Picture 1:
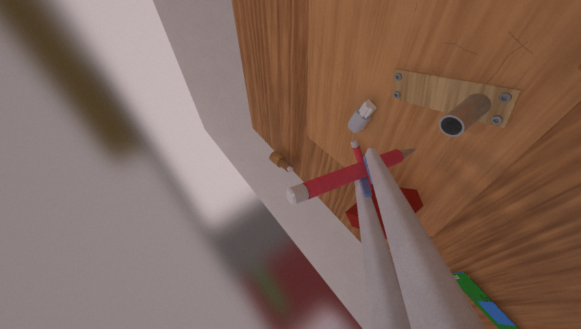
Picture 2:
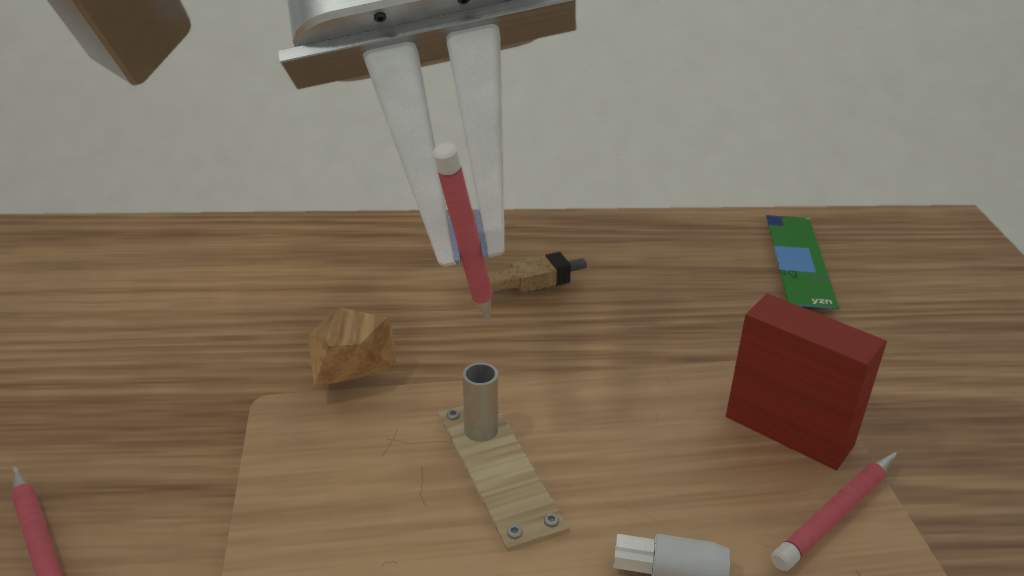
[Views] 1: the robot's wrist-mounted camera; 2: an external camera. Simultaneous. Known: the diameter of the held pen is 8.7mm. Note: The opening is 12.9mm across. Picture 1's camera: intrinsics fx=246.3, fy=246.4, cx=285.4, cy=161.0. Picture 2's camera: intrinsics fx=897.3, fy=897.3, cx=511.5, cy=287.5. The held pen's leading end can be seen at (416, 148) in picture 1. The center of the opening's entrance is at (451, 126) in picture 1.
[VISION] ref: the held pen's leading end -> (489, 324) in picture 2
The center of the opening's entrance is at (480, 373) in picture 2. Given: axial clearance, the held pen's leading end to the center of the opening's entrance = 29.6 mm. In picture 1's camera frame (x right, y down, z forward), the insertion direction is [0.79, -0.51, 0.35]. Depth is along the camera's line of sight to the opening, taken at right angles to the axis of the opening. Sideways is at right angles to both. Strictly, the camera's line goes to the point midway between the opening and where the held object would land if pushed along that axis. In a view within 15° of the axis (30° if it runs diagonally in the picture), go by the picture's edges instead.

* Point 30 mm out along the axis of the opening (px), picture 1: (423, 148)
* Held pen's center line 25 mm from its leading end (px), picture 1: (388, 159)
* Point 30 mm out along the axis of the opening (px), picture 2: (479, 318)
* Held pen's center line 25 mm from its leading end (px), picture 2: (478, 282)
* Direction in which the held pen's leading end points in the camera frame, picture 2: [0.16, 0.70, 0.70]
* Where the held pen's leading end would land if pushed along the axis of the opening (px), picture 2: (489, 378)
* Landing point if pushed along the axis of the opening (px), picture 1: (442, 127)
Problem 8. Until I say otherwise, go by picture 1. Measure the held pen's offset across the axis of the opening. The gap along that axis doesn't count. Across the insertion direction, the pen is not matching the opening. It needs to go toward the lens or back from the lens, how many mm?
Toward the lens, 4.6 mm.
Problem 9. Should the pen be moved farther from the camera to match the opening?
No
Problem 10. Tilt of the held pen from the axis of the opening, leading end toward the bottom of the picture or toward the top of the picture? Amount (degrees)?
12.2° down
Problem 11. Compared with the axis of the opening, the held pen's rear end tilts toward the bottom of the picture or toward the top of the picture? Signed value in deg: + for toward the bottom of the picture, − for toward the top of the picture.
-12.2
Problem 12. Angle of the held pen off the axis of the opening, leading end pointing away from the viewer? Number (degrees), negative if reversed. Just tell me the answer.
8.2
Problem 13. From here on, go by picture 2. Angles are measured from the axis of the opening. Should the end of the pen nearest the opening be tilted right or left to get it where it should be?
left
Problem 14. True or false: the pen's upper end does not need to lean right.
false
